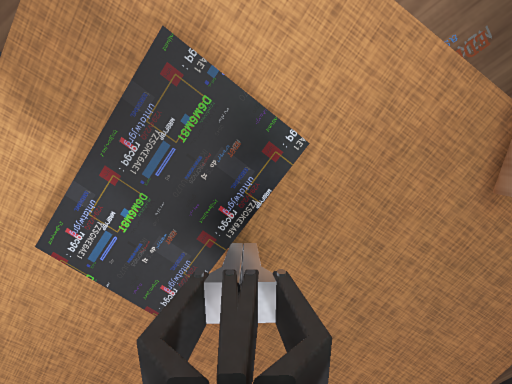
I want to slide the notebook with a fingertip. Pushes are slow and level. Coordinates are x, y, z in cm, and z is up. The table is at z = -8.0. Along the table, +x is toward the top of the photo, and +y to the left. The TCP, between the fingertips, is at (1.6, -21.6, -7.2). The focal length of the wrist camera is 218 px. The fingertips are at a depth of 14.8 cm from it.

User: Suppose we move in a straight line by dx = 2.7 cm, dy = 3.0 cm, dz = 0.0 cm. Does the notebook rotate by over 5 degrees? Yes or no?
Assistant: No

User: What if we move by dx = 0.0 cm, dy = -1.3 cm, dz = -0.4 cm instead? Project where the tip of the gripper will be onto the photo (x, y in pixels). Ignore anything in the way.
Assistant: (262, 256)

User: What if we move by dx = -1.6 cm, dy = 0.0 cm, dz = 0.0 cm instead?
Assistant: (244, 279)

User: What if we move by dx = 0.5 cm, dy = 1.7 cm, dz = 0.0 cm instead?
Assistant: (219, 252)

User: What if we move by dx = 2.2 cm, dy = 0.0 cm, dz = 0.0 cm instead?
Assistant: (243, 229)

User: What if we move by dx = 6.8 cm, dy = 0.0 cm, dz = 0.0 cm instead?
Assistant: (242, 157)
